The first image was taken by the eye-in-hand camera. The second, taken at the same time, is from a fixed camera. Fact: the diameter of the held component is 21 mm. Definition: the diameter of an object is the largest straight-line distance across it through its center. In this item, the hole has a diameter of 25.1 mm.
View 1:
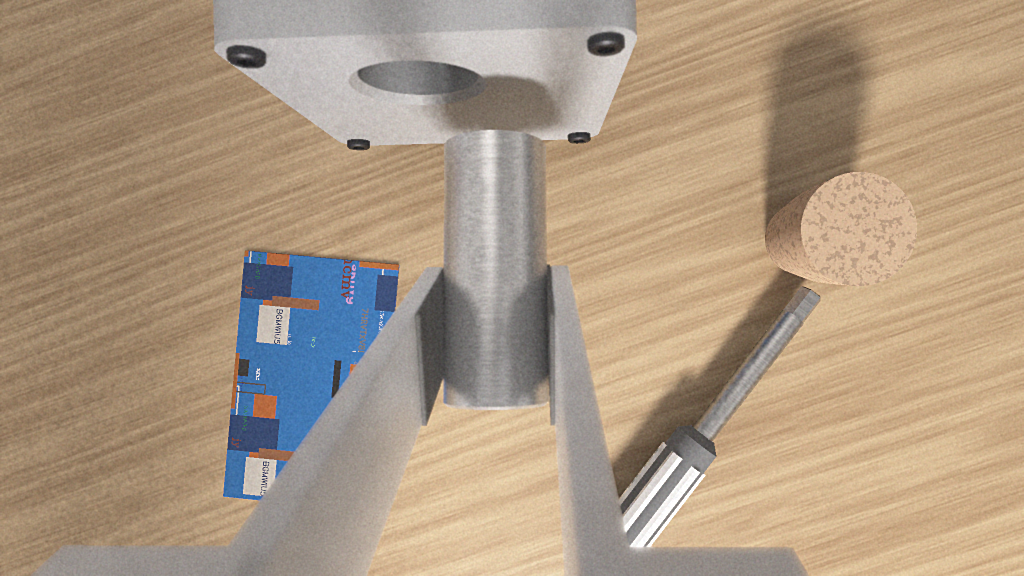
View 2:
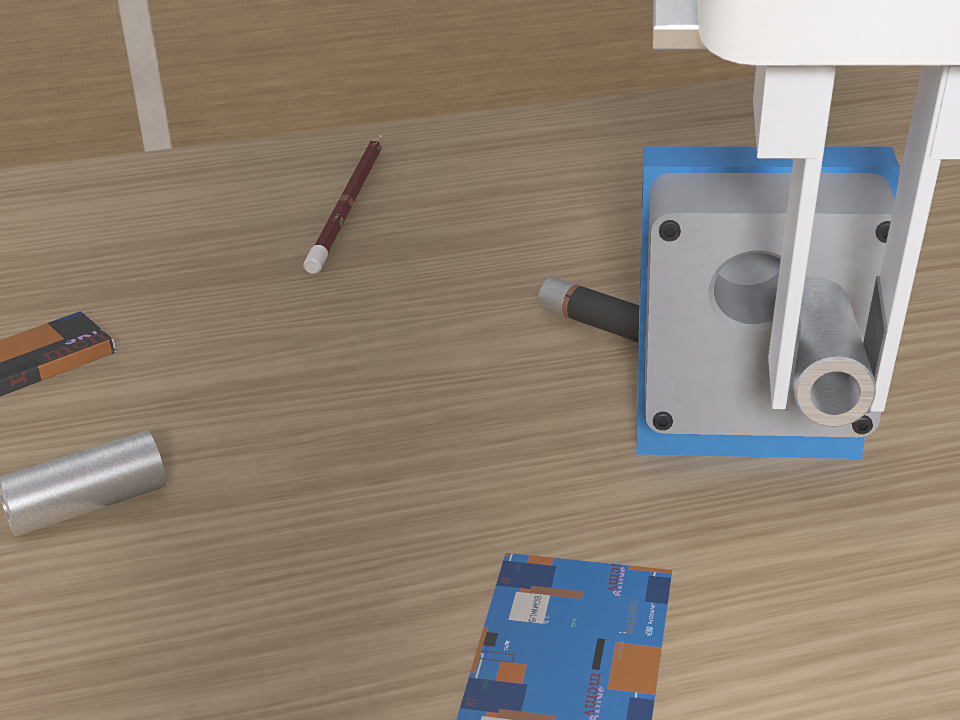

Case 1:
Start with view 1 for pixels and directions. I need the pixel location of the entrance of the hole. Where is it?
(418, 85)
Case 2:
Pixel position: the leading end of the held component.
(495, 147)
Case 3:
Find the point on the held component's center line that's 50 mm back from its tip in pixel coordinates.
(496, 391)
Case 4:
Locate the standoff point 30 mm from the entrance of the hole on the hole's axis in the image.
(422, 227)
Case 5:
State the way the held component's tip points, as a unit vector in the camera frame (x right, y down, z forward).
[-0.01, -1.00, 0.09]
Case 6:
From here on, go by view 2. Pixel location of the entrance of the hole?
(755, 291)
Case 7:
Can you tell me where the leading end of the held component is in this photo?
(813, 309)
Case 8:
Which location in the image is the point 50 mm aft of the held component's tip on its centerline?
(834, 388)
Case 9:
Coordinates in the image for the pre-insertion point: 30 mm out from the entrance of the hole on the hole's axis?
(763, 342)
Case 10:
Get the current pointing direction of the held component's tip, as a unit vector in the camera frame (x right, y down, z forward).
[0.10, -0.45, 0.89]
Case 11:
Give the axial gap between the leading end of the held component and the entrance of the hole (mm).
14.0 mm
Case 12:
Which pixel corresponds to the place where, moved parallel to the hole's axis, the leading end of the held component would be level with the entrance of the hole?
(808, 287)
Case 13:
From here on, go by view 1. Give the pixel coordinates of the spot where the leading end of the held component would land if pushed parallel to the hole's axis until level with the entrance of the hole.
(493, 79)
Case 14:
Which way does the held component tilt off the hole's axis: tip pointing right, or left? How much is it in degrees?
Right, 1°
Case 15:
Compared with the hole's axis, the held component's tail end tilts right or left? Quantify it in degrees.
Left, 1°
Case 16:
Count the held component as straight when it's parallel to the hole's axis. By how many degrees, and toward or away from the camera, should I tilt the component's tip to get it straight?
5 degrees, toward the camera.
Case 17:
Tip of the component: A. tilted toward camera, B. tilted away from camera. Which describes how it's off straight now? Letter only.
B
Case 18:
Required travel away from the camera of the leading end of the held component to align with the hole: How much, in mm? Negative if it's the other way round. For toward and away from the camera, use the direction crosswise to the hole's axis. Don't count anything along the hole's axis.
3.8
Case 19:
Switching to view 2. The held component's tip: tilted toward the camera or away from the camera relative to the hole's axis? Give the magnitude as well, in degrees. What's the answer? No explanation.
Away, 5°
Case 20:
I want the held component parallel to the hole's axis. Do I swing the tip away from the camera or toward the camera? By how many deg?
Toward, 5°
